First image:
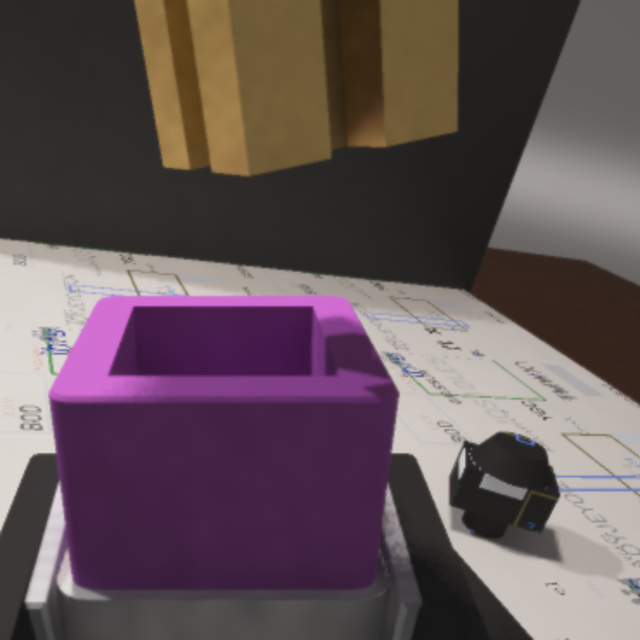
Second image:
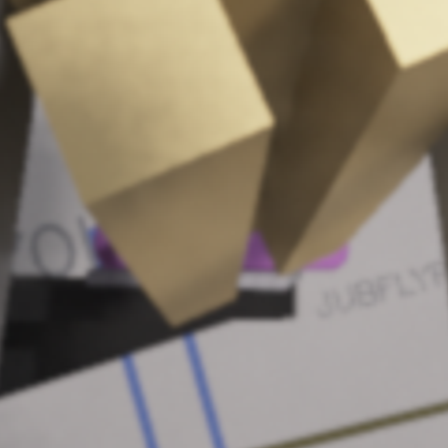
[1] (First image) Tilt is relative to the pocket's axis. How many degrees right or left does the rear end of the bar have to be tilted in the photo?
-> 9° right.

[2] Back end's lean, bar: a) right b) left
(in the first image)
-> b

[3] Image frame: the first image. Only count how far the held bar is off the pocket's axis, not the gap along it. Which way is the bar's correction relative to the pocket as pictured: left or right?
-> Left

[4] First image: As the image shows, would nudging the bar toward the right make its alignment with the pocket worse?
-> Yes

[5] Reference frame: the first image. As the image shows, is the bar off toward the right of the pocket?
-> Yes
